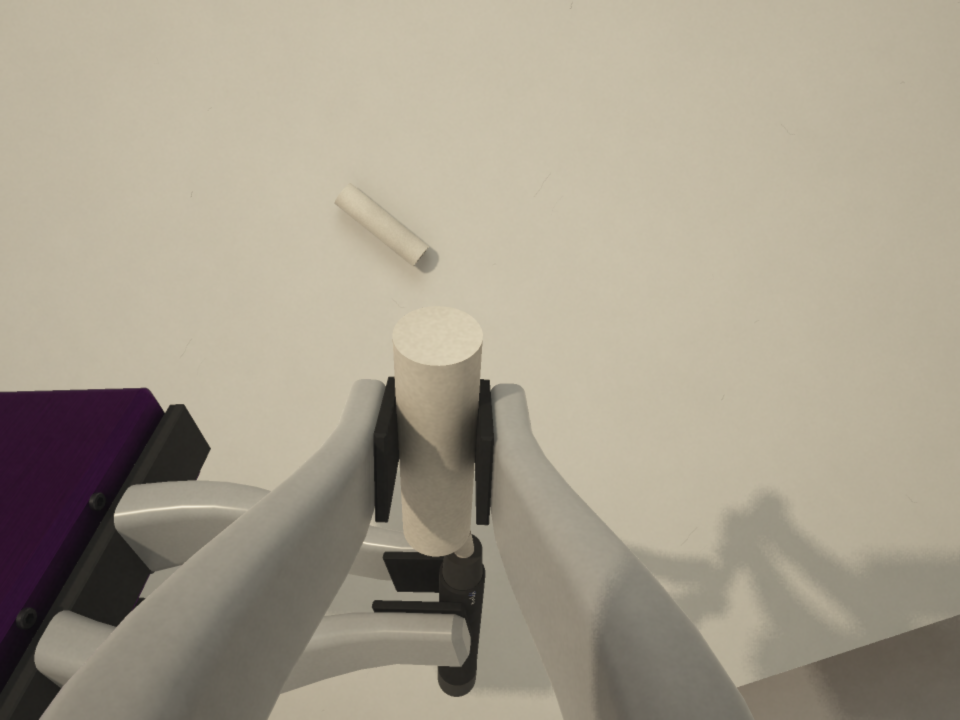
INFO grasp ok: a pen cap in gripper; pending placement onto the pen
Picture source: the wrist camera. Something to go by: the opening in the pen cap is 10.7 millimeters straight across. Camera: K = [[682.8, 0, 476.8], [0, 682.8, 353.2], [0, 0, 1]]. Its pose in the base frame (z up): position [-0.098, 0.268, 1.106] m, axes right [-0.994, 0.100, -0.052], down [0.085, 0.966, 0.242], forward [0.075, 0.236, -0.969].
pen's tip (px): (464, 532)
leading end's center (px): (436, 526)
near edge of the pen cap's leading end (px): (435, 557)
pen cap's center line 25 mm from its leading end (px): (437, 454)
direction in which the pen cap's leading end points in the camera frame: [-0.04, 0.73, 0.68]
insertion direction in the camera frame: [-0.04, 0.73, 0.68]
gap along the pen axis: 4 mm
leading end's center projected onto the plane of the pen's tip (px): (436, 536)
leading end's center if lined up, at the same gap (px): (465, 522)
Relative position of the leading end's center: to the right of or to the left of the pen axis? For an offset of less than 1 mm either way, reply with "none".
left
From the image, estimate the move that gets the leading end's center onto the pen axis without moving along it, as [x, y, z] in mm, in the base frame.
[-6.0, 0.2, -1.6]
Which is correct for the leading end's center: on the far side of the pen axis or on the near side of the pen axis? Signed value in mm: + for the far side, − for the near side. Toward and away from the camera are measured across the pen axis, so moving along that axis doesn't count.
-1
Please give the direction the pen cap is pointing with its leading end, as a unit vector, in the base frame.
[0.16, 0.86, -0.48]
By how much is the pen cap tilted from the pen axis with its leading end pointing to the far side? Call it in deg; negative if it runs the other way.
0
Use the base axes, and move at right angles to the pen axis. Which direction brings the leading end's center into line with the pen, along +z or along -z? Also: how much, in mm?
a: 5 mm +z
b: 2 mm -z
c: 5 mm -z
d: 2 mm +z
b
